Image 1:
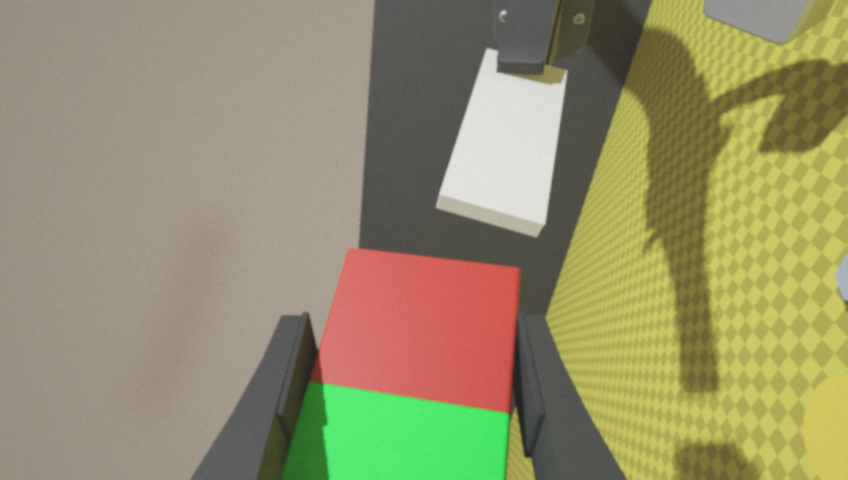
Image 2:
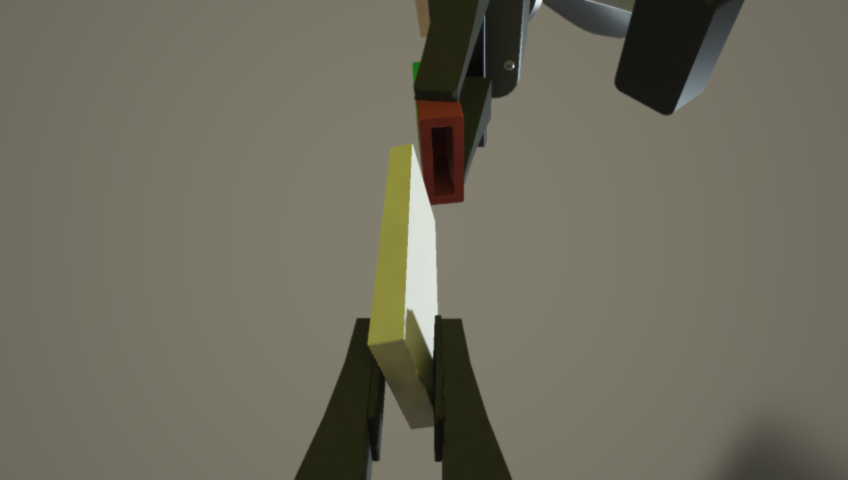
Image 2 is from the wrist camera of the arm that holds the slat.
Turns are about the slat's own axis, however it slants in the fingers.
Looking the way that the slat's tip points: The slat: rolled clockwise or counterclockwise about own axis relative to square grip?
counterclockwise
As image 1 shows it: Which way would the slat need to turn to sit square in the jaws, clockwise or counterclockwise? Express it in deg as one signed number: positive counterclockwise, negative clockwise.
14
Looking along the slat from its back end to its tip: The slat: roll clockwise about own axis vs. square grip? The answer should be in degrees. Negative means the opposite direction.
-14
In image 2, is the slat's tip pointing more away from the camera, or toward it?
away
